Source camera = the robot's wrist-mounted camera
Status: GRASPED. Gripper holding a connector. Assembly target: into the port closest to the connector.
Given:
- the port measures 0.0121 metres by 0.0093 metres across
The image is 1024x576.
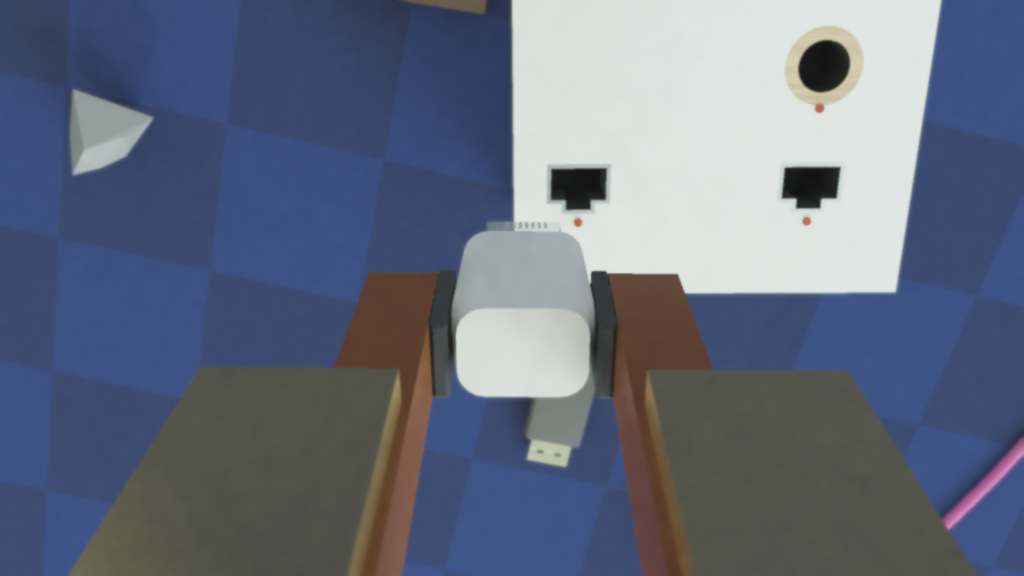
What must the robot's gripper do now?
Move the connector 11.9 mm right and 2.3 mm down in the image. Then guide it straight in.
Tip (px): (523, 241)
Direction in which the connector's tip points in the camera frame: [0.01, -0.35, 0.94]
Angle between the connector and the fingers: 7°
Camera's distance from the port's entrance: 18.6 cm
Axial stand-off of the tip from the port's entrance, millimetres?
Can't tell exactly from nearly end-on: probably 39 to 58 mm. A side view would help.
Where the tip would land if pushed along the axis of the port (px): (523, 173)
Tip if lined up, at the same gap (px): (596, 254)
